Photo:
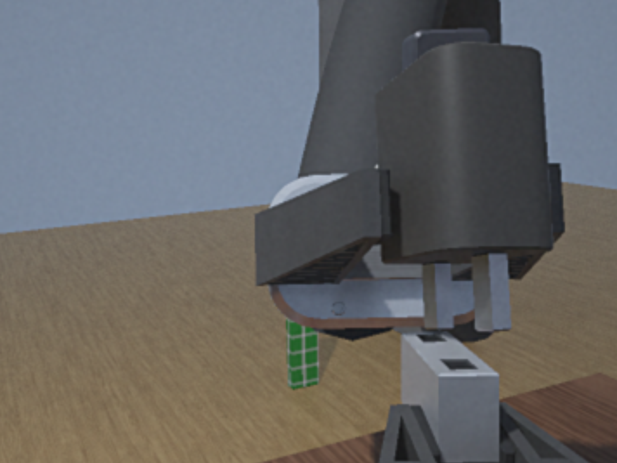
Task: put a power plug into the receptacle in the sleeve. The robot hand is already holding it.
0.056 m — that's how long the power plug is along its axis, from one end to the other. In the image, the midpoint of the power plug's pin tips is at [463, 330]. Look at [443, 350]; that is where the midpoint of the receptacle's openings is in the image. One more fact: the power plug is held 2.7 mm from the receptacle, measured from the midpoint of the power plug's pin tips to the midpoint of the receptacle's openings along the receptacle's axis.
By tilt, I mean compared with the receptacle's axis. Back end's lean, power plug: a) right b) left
b
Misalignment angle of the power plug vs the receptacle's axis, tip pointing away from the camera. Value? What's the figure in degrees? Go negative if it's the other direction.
-10.7
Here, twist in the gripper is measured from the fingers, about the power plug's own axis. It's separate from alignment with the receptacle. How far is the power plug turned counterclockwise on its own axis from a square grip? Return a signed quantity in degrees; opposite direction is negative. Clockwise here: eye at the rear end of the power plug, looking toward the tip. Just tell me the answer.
+14.6
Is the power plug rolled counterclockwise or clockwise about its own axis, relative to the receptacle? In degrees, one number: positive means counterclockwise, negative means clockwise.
+14.6
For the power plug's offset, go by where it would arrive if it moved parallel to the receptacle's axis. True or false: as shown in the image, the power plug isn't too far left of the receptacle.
True
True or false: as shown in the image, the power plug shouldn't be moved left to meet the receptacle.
False
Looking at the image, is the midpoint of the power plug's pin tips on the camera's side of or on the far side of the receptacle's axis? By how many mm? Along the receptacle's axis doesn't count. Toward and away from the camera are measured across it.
far side, 7.1 mm
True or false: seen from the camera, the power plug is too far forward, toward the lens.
False
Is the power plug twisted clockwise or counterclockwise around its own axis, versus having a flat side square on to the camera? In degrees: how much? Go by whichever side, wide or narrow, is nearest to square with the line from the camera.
counterclockwise, 30.1°
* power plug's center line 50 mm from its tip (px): [452, 103]
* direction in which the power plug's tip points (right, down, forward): [0.02, 1.00, -0.09]
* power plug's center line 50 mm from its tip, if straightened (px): [463, 93]
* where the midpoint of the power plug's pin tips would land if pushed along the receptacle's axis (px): [463, 342]
